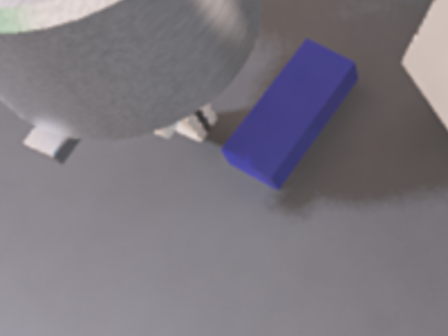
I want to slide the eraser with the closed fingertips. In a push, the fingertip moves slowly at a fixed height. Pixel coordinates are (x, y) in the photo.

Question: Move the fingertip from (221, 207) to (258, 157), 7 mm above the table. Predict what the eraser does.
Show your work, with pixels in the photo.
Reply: In the photo, it goes mostly up.
The center of mass is at (292, 112).
The push's line passes through the center of mass.
Pushing up, through the center of mass, slides it with almost no turn.
Answer: It slides along with almost no turn.
